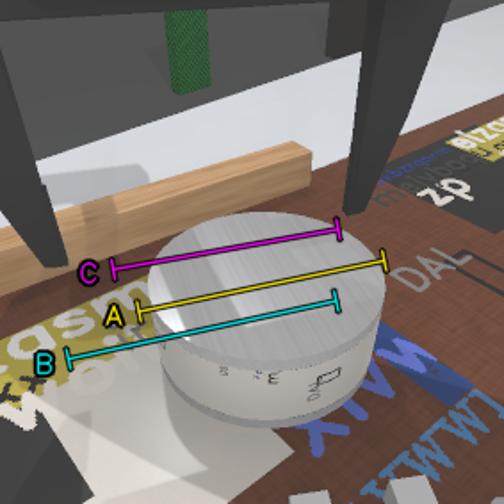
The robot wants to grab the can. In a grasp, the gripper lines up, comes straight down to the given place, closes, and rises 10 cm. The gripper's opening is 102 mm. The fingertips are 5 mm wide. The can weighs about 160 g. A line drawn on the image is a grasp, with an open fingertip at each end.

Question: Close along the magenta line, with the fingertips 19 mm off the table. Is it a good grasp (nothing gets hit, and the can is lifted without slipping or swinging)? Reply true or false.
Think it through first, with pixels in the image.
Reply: Open fingertips: [113, 269] and [338, 229]
Way in: clear.
The fingers overlap it by 16 mm from their tips.
They only catch its edge, so the first finger pushes it aside.
Answer: false
